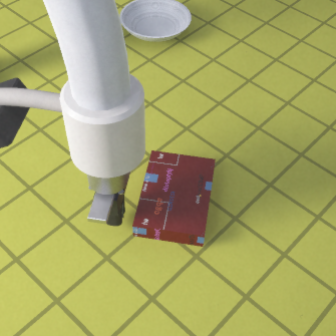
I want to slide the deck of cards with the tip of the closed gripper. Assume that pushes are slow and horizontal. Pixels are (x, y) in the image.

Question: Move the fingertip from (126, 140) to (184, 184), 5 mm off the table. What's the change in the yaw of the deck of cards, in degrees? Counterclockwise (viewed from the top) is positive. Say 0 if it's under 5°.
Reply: -36
